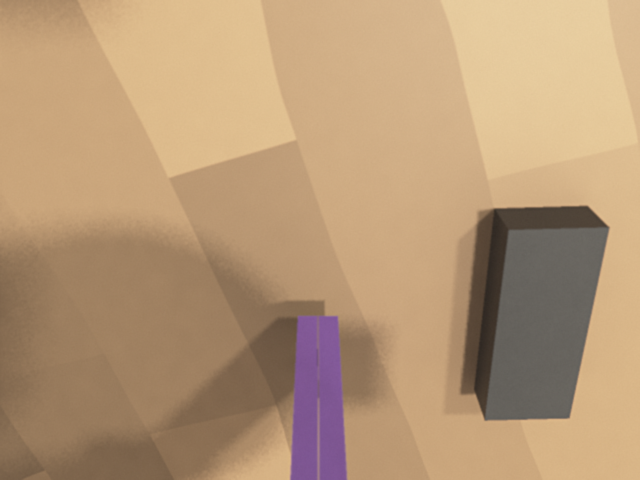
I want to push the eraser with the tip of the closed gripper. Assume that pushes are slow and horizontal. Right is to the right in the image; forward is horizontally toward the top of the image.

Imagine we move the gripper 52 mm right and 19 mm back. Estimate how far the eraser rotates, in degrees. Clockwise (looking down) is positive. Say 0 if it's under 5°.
-23
